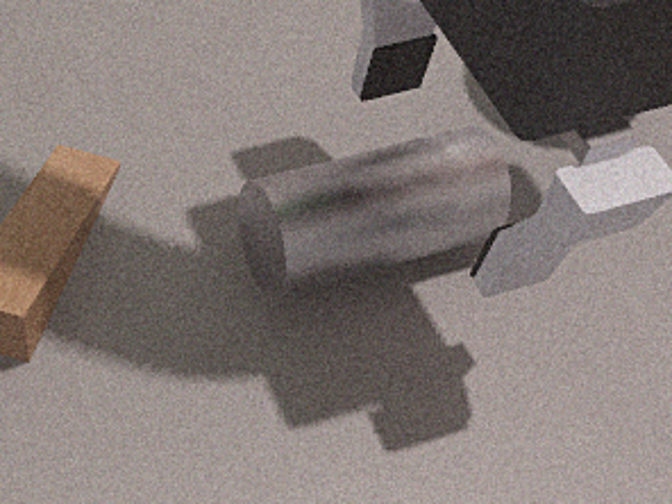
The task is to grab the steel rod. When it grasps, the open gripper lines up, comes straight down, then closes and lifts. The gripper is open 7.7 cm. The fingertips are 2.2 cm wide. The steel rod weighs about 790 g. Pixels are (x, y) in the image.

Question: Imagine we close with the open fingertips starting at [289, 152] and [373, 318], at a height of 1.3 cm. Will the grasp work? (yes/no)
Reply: yes
